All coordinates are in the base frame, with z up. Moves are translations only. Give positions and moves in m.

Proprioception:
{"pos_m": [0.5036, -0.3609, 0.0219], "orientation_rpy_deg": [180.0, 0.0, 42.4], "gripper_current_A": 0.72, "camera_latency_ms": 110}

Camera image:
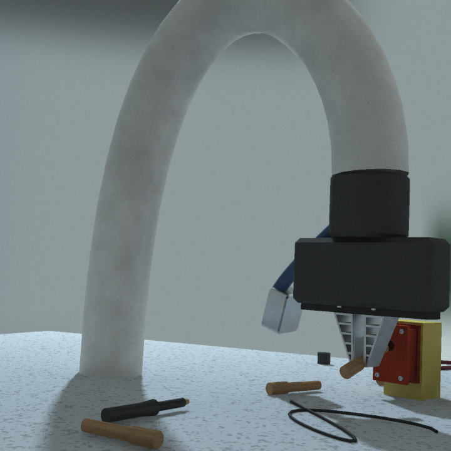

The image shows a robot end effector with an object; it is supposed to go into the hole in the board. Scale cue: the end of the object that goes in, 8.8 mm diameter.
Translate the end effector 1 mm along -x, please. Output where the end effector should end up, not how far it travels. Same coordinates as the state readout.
[0.5026, -0.3609, 0.0219]
